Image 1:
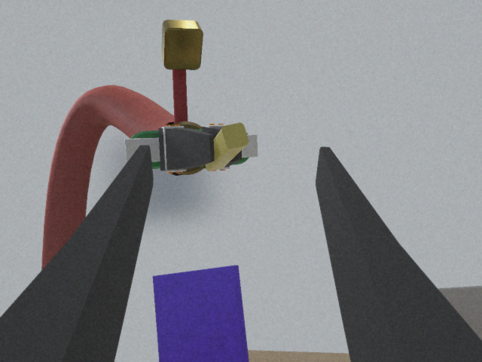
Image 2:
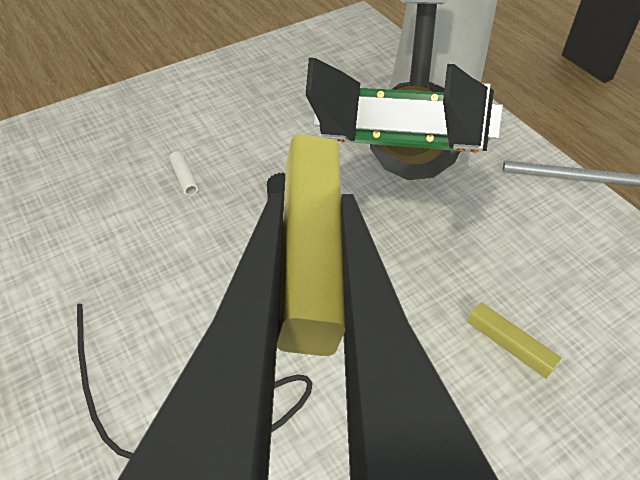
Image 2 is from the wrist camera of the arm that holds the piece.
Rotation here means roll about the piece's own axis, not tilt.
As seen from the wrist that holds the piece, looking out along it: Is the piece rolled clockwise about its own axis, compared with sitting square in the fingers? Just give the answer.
yes
